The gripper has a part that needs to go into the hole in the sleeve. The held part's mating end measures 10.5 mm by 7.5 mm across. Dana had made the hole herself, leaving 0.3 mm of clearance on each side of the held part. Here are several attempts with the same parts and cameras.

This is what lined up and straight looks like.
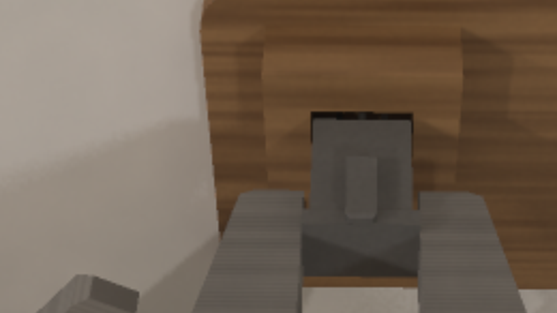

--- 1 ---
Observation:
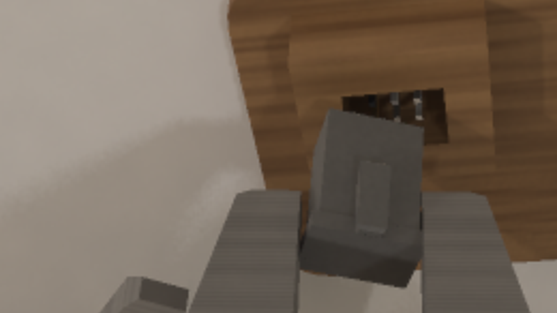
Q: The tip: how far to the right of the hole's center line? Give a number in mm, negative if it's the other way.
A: -3.1
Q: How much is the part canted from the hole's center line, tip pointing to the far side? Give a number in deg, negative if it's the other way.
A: -7
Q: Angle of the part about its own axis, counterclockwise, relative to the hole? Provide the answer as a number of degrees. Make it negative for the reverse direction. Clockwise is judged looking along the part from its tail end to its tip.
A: -21
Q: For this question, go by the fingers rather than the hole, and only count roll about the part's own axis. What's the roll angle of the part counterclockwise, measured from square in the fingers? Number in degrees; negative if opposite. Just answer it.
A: -14
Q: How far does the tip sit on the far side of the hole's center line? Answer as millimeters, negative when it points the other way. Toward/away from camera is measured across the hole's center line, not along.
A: 0.0
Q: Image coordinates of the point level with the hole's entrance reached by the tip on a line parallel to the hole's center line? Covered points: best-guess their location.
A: (368, 120)

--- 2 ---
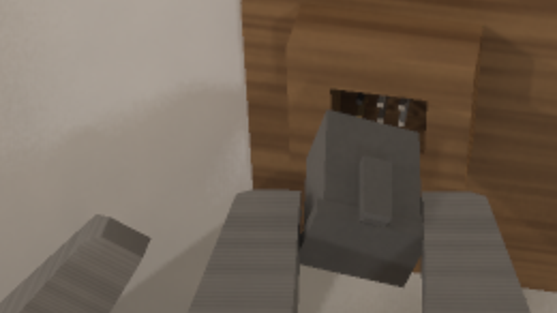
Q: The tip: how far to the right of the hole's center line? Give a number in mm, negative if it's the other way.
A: -1.1
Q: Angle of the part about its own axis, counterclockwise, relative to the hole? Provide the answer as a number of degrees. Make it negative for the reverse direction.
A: -18
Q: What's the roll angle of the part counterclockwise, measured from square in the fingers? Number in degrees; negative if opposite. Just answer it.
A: -18
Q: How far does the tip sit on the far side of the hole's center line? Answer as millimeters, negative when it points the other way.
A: -3.8
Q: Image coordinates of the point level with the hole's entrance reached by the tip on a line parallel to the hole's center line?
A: (375, 95)

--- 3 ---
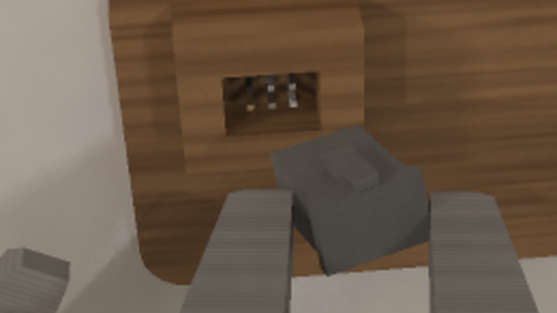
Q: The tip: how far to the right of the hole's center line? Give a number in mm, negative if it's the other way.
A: 4.2
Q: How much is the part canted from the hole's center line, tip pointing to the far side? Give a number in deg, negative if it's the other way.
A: 13
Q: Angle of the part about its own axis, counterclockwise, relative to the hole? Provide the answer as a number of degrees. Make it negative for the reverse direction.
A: 6
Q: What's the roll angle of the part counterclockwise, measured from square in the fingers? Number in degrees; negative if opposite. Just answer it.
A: 11
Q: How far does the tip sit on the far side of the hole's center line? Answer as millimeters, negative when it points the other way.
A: 2.1
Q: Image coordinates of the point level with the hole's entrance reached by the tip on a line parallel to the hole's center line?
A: (310, 114)
